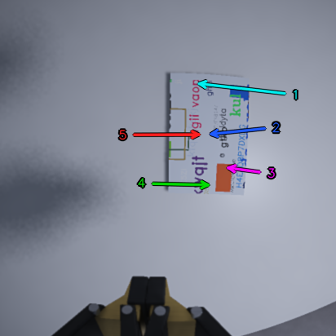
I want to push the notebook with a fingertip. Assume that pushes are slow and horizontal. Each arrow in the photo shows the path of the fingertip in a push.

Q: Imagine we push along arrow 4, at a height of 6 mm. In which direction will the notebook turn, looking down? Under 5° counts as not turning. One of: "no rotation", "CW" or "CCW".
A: CCW
